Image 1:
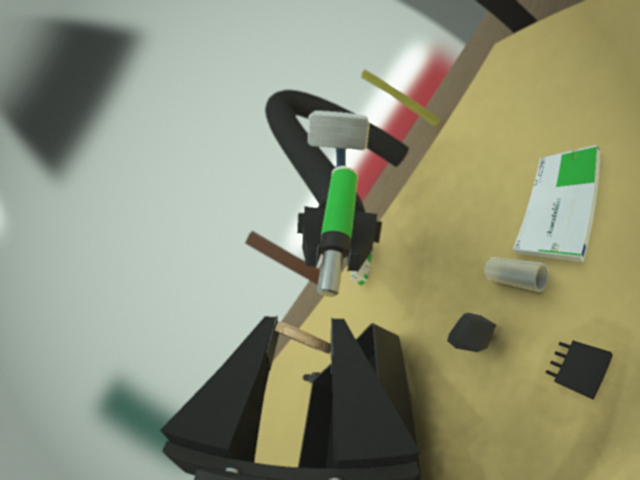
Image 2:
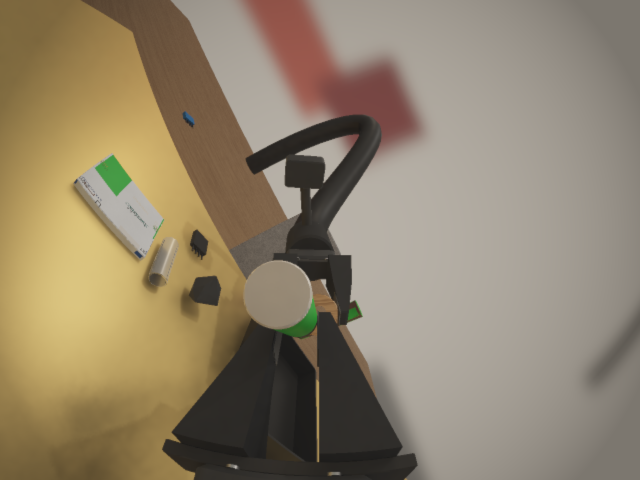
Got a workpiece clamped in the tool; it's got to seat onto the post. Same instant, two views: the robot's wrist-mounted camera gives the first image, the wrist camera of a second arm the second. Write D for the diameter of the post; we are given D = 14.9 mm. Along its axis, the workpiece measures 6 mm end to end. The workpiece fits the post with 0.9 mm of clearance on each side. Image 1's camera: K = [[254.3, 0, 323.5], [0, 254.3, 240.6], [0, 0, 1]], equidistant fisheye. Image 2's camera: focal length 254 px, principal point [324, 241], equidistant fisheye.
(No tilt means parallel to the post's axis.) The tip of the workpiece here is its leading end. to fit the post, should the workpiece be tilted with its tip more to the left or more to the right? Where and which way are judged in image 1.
left
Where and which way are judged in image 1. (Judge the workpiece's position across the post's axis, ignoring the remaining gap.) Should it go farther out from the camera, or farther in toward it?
Farther out from the camera, 10.6 mm.
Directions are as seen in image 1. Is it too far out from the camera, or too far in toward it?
Too far in toward the camera, 10.6 mm.
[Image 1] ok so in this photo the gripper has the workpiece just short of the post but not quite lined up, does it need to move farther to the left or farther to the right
farther to the right
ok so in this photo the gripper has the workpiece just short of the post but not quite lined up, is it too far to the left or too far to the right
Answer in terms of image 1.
too far to the left
